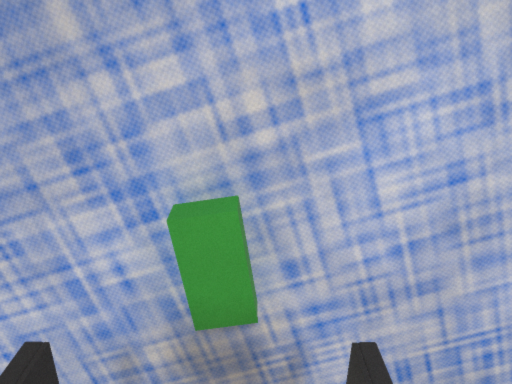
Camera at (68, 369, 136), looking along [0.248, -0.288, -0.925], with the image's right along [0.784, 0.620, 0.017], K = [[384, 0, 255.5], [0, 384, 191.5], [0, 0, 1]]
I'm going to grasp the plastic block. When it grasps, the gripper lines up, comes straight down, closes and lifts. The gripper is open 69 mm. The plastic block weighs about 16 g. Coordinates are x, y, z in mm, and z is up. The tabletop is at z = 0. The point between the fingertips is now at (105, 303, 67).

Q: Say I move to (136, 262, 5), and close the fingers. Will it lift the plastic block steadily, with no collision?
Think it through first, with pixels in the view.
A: Open fingertips: (142, 345) and (300, 346)
Their height above the table: 5 mm
Way in: clear.
Between the pads: nothing. They close 6 mm to the side of it.
Answer: No.
